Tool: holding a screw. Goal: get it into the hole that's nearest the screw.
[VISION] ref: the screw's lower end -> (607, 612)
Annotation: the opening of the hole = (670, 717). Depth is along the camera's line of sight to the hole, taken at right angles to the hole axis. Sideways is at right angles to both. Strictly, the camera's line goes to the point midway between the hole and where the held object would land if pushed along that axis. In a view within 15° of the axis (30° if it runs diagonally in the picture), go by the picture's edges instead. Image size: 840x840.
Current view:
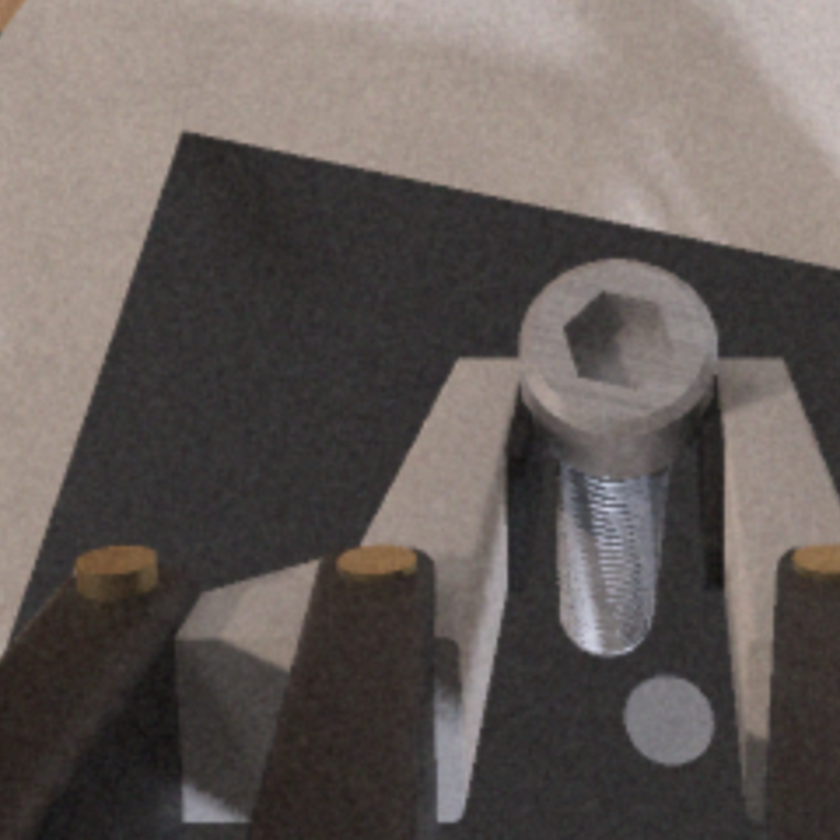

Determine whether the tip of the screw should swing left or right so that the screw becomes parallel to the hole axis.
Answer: Left

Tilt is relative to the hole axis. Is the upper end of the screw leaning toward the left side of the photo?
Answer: Yes

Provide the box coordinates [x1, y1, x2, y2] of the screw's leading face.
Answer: [561, 569, 652, 656]

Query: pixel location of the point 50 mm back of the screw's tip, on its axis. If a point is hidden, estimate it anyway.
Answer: (616, 403)

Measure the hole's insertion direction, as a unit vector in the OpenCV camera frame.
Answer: [-0.14, 0.48, 0.87]

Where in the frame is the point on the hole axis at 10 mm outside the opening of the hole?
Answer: (682, 697)

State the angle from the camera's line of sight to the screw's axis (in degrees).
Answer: 19.7°

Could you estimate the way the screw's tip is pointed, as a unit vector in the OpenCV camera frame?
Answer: [-0.04, 0.53, 0.85]

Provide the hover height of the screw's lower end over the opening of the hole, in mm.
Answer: 38.9 mm

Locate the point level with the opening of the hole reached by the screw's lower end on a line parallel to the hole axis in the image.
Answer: (570, 704)

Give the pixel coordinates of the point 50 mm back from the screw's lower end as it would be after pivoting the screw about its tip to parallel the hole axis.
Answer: (676, 435)
